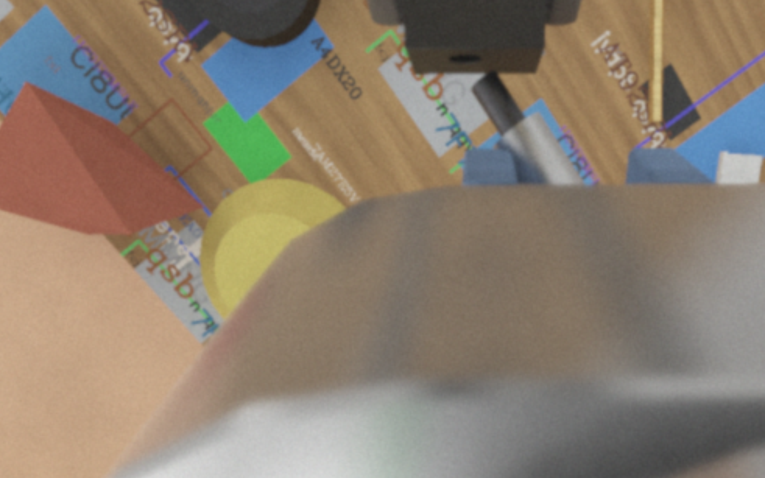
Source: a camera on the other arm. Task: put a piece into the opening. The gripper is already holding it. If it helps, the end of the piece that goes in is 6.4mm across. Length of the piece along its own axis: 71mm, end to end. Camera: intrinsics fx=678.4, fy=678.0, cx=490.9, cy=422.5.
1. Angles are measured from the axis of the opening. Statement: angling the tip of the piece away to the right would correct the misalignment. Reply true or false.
true
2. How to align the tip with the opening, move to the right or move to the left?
Left
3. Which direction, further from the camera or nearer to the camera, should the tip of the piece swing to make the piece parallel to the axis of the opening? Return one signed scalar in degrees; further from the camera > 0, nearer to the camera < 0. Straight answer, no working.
-4
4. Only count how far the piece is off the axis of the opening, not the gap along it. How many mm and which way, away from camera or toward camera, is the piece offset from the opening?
2.2 mm away from the camera.
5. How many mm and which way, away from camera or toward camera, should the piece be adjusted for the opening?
2.2 mm toward the camera.
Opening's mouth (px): (465, 59)
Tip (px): (483, 80)
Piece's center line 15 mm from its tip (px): (524, 143)
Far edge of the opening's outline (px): (465, 63)
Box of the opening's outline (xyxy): [449, 54, 482, 63]
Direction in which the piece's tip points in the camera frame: [-0.57, -0.80, -0.17]
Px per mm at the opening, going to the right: 5.0
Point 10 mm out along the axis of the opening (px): (466, 113)
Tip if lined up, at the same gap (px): (466, 77)
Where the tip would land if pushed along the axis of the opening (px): (482, 62)
